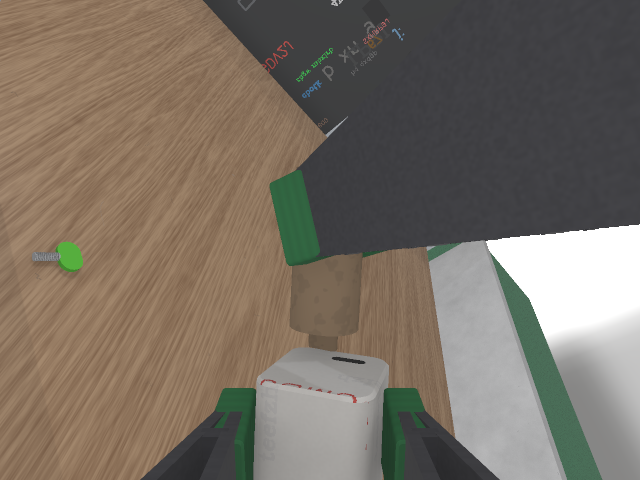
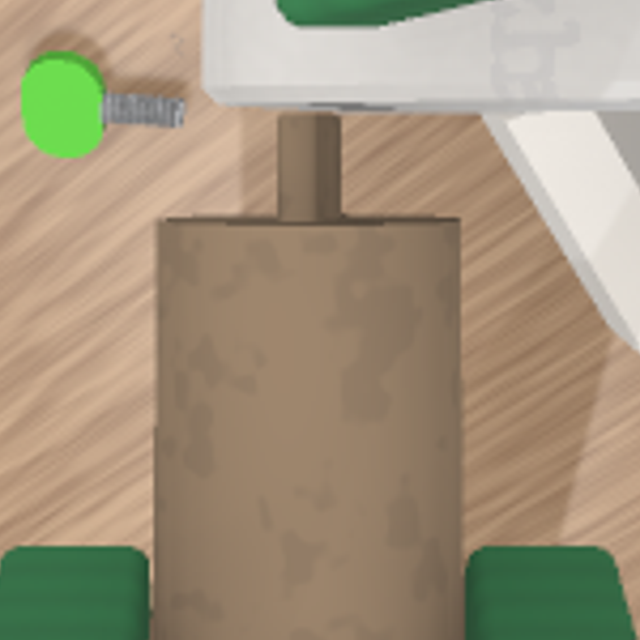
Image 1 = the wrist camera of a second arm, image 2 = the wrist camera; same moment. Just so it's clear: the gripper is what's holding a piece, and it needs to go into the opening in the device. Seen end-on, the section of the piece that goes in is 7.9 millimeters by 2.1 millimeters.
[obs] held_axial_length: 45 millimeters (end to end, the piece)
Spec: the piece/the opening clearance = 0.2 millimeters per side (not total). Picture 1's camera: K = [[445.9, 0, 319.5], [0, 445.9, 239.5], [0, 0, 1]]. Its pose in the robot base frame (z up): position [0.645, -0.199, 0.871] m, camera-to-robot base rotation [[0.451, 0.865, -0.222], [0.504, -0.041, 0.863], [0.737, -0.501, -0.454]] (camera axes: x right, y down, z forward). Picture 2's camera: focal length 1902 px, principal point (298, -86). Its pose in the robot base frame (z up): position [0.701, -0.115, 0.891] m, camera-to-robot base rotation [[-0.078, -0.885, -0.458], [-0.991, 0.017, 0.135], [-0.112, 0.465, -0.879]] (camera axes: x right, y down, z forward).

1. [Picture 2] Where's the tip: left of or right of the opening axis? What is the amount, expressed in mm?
Left, 2.3 mm

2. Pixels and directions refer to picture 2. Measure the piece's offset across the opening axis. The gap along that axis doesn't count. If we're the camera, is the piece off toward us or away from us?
away from us

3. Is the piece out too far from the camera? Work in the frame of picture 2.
Yes

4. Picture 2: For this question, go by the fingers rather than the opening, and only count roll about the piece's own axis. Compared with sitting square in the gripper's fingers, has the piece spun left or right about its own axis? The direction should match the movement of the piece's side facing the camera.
Left

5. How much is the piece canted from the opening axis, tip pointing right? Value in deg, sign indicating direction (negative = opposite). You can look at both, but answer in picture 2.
0

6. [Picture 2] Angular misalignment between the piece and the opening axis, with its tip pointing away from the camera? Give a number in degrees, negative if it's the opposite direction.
0

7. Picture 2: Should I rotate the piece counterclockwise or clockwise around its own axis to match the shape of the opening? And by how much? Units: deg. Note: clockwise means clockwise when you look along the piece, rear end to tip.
Counterclockwise, 7°
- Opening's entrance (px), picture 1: (348, 360)
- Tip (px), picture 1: (322, 348)
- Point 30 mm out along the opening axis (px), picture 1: (355, 234)
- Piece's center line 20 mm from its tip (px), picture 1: (326, 270)
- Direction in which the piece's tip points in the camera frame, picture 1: [-0.05, 1.00, 0.08]
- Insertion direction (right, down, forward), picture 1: [-0.05, 1.00, 0.08]
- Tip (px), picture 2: (310, 113)
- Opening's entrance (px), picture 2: (355, 106)
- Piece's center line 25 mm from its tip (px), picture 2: (310, 594)
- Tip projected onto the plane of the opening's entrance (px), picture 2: (310, 111)
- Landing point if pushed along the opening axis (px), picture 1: (322, 348)

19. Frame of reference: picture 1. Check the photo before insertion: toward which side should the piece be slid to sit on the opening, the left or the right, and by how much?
The right, 6.5 mm

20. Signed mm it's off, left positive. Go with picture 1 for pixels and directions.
6.5 mm
